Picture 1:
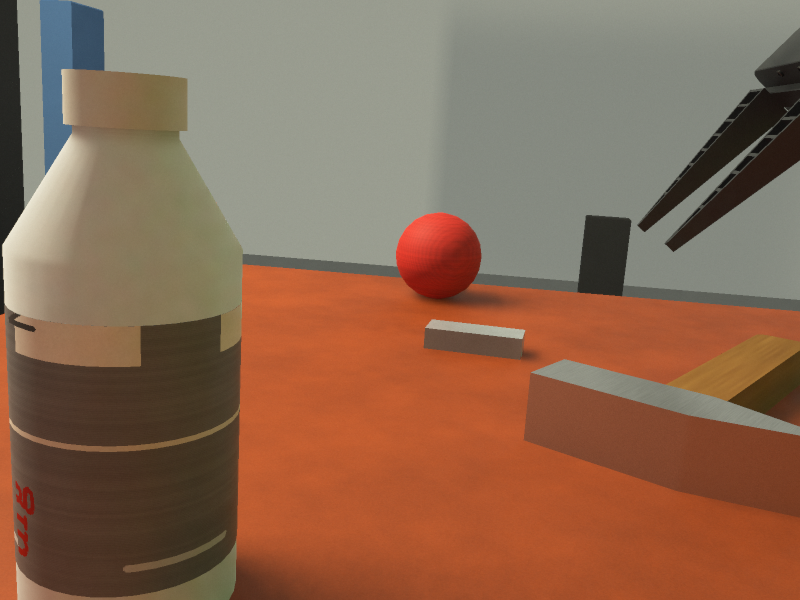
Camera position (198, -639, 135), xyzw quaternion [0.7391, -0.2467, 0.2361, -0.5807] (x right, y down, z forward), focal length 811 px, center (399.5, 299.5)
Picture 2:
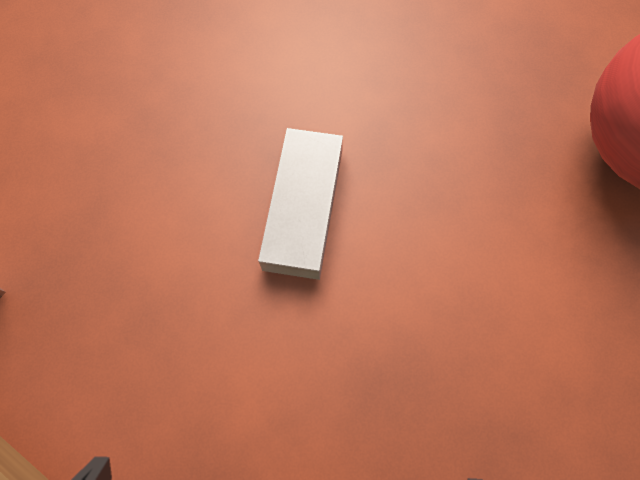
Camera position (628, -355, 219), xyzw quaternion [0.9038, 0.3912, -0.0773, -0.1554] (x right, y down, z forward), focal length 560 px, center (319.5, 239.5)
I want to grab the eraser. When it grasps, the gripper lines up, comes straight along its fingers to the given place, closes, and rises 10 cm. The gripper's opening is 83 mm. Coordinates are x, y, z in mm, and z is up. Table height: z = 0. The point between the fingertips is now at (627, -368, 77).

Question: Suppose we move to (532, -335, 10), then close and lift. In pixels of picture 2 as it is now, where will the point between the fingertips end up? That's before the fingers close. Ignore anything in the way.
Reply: (202, 220)

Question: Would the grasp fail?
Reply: Yes.
